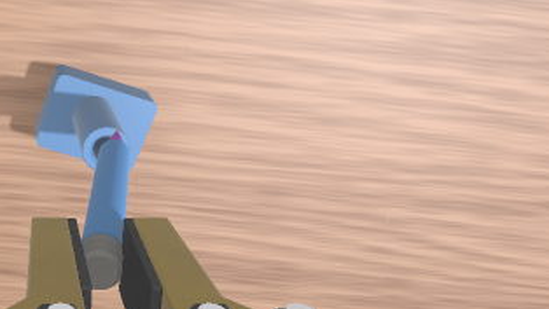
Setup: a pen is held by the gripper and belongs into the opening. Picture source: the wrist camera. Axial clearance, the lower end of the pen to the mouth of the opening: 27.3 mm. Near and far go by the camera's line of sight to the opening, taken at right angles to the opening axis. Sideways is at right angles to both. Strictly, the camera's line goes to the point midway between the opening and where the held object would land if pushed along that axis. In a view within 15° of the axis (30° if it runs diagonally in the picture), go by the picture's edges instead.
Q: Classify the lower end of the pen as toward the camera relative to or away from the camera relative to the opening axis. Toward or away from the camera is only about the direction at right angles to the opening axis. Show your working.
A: Leading end at (117, 131), opening at (106, 150)
Gap along the axis ≈ 27.3 mm
Pushed straight in, it lands at (107, 110)
Its miss has a component of 35.8 px toward the camera
Scale that way ≈ 2.2 px/mm
Offset = 35.8 / 2.2 = 16.3 mm
=> Toward

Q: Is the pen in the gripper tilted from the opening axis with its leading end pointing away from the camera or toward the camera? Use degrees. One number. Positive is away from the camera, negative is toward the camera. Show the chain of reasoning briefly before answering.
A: Leading end at (117, 131)
50 mm back along its center line: (110, 181)
If it were straight, that would be at (140, 182)
The difference has a component of 11.4 px toward the camera
At about 2.88 px/mm, that's 11.4 / 2.88 = 4.0 mm
Its tail end leans asin(4.0 / 50) = 5° that way, so its leading end points away from the camera
=> 5

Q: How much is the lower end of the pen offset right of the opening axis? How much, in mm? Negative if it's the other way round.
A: 6.9
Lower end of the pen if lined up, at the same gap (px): (115, 174)
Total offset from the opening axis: 17.7 mm
